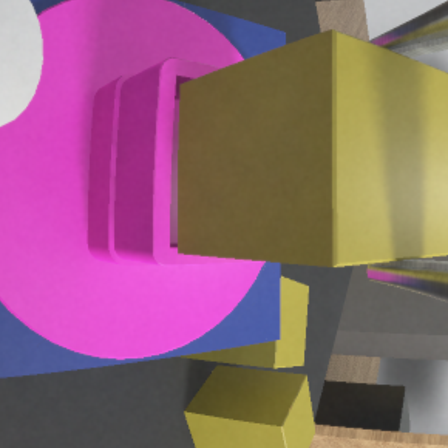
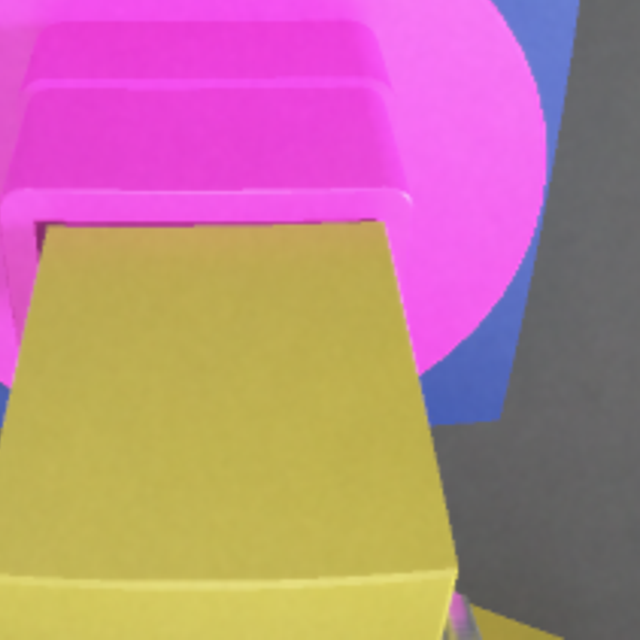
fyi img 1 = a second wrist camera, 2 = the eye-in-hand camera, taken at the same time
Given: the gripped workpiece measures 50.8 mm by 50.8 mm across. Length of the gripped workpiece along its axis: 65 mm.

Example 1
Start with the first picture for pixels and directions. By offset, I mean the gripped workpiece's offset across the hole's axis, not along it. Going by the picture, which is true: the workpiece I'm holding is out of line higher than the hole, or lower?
lower
